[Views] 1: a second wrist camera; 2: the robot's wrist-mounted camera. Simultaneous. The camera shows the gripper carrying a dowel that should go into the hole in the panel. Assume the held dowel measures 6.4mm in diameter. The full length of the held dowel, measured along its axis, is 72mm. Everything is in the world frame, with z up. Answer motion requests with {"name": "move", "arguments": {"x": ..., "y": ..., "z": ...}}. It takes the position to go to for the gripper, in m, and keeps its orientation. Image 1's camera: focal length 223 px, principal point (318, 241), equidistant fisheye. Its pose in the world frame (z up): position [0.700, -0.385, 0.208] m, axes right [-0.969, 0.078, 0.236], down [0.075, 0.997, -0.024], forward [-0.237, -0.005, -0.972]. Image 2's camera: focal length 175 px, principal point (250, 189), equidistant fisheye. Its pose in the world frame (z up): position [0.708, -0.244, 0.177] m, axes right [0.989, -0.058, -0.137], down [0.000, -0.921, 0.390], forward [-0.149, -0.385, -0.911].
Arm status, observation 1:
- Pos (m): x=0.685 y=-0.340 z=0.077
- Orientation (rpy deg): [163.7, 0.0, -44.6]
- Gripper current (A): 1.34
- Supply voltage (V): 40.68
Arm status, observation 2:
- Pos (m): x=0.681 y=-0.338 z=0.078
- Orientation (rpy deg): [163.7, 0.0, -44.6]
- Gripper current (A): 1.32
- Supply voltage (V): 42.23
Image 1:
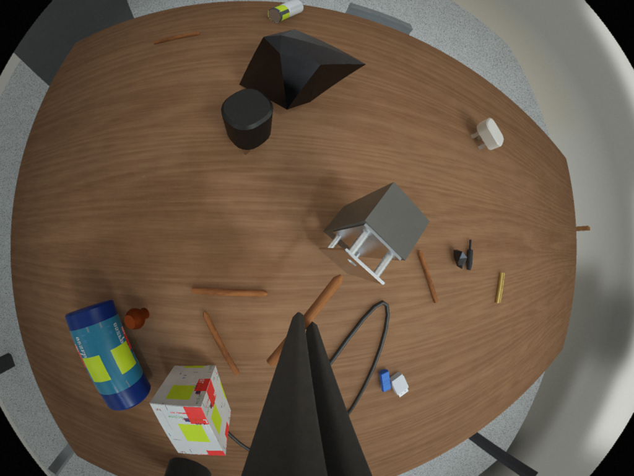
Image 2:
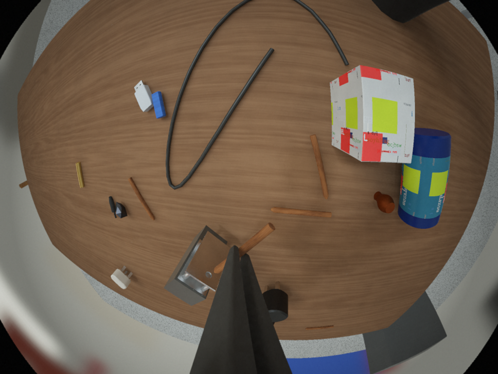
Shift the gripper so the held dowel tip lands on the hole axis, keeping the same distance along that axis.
{"name": "move", "arguments": {"x": 0.680, "y": -0.337, "z": 0.077}}

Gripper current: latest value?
1.32 A
